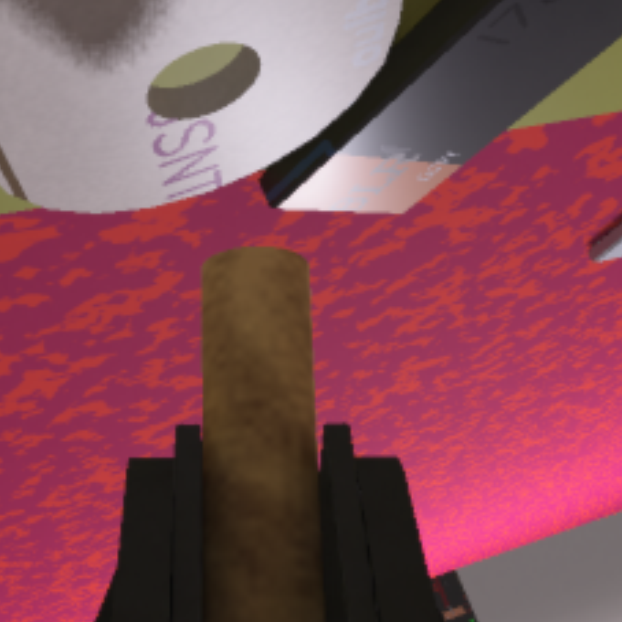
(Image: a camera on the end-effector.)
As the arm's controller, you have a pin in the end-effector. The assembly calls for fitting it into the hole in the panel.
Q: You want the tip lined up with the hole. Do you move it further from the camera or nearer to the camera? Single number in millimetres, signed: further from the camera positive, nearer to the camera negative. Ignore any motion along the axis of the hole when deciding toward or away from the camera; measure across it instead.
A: -10
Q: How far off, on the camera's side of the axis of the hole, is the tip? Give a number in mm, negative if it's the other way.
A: -10
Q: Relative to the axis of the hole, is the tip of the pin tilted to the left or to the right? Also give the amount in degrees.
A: right, 19°
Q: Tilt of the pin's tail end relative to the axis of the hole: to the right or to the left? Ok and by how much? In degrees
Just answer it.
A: left, 19°
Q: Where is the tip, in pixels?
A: [255, 268]
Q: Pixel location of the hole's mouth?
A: [204, 82]
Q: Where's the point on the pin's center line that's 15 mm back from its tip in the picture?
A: [259, 448]
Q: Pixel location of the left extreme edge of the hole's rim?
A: [148, 106]
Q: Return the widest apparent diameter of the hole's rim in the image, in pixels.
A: 121 px
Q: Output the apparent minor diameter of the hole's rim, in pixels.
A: 65 px
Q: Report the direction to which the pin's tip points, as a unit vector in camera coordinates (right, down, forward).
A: [-0.01, -0.93, 0.37]
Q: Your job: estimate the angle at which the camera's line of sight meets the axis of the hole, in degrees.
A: 58°
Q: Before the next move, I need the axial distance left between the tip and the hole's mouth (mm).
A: 12 mm
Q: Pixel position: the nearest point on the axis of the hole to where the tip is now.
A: [258, 214]
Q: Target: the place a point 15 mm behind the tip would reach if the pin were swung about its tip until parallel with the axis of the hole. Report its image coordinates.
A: [323, 437]
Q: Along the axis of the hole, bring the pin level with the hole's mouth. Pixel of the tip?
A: [206, 147]
